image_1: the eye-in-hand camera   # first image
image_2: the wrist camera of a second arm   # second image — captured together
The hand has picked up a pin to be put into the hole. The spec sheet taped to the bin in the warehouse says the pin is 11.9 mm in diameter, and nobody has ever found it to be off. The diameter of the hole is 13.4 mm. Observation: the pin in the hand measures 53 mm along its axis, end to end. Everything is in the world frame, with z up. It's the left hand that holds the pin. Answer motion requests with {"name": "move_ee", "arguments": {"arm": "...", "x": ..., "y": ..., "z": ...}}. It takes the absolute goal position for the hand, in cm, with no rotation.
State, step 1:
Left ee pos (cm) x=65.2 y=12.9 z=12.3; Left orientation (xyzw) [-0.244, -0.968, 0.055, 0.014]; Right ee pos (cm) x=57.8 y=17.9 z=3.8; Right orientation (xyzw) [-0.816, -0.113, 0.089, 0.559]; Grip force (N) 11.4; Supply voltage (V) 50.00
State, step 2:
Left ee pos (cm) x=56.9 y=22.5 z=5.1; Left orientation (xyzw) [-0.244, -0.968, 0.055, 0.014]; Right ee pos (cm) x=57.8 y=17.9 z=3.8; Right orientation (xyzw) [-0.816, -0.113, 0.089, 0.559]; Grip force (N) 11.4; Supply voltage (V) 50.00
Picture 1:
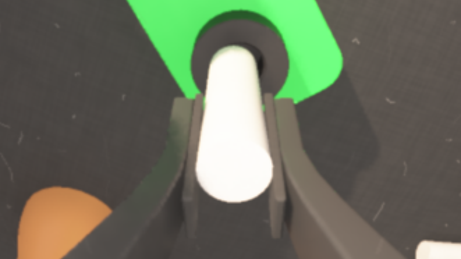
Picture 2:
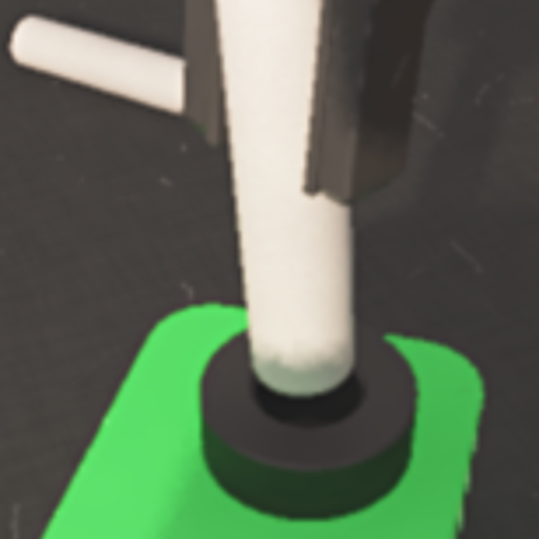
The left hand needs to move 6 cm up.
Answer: {"name": "move_ee", "arguments": {"arm": "left", "x": 56.9, "y": 22.5, "z": 11.1}}

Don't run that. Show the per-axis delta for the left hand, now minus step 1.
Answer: x=-8.3 y=9.6 z=-7.2

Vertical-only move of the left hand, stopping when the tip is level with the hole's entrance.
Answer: {"name": "move_ee", "arguments": {"arm": "left", "x": 56.9, "y": 22.5, "z": 4.3}}
